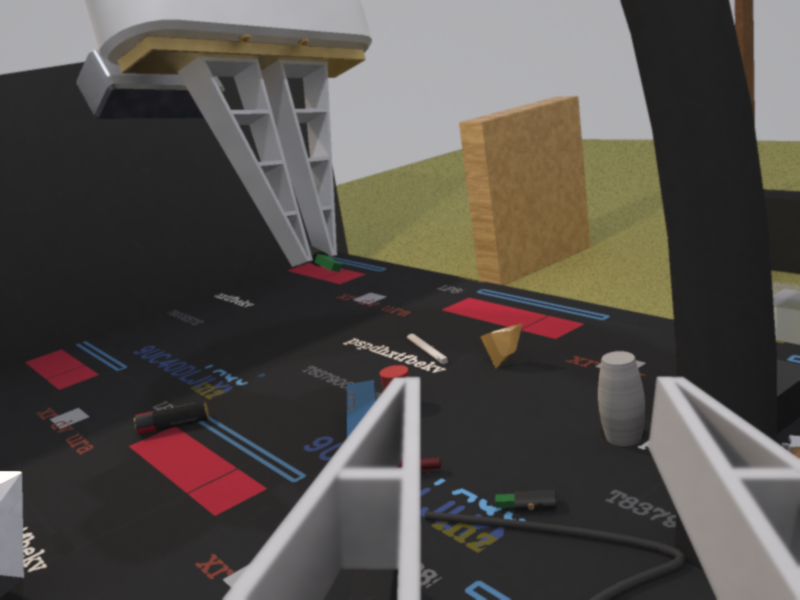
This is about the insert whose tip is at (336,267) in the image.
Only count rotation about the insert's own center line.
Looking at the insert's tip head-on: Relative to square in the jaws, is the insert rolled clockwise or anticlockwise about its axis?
clockwise
